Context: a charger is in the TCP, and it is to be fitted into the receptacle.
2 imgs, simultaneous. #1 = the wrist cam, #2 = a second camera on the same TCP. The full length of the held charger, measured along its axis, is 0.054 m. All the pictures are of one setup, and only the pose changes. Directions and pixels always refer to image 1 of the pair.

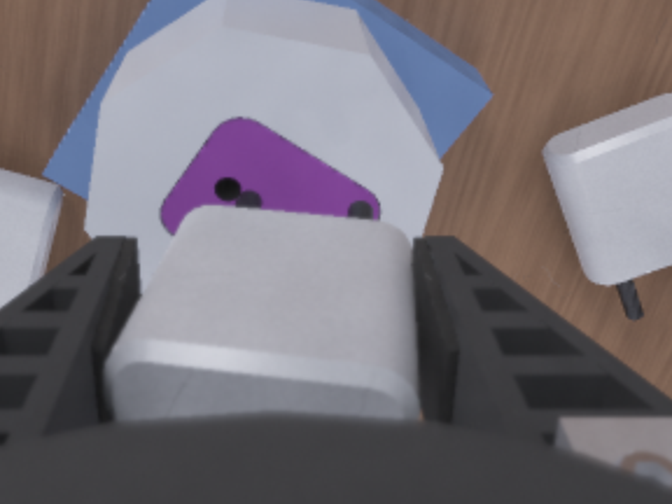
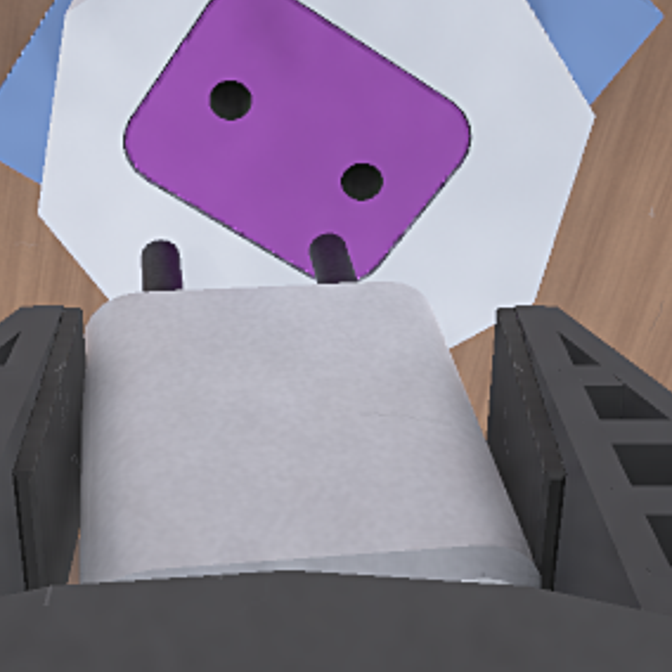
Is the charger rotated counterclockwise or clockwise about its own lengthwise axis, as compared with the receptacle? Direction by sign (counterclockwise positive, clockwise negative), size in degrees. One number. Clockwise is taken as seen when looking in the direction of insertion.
32

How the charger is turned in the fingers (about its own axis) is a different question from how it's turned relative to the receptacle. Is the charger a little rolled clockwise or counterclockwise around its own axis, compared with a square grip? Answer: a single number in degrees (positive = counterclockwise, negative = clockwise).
-2

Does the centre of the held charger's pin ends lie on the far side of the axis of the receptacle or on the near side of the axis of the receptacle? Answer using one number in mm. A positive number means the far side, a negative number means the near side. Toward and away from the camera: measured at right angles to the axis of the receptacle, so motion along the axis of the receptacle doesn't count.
-8
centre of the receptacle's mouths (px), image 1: [270, 214]
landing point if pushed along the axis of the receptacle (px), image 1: [303, 174]

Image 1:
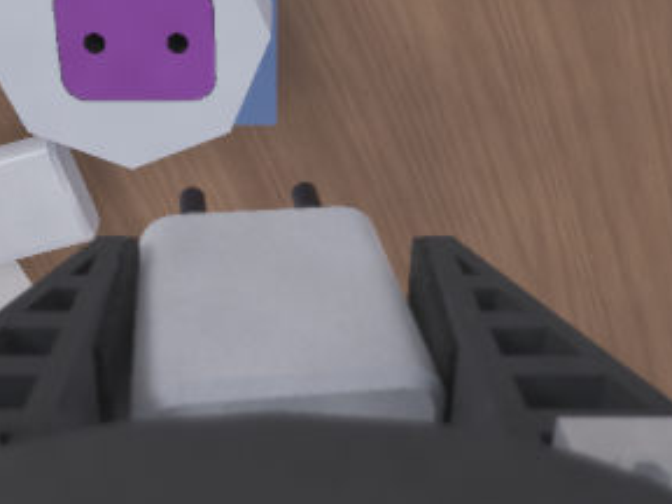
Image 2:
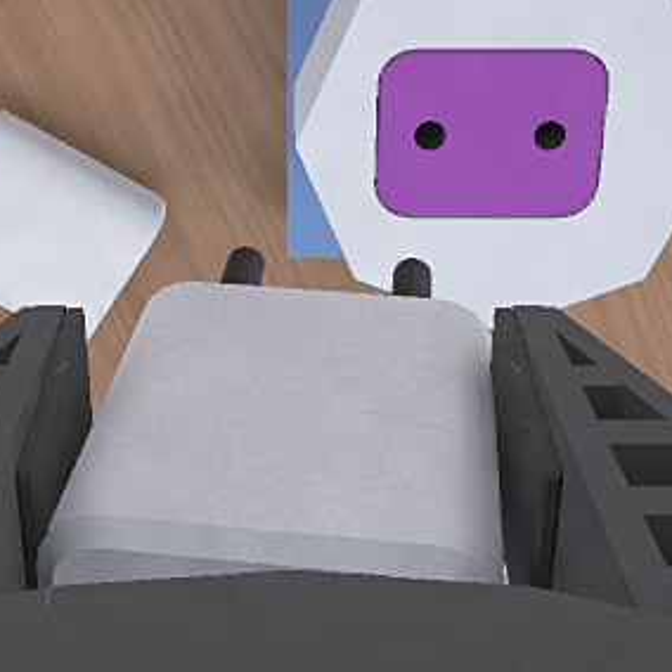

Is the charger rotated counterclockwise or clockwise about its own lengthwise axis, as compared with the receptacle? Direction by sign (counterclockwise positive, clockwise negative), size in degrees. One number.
-1

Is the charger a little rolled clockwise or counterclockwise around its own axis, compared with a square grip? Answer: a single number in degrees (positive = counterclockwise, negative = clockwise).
-1
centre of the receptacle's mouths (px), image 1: [136, 43]
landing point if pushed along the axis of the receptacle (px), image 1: [255, 73]
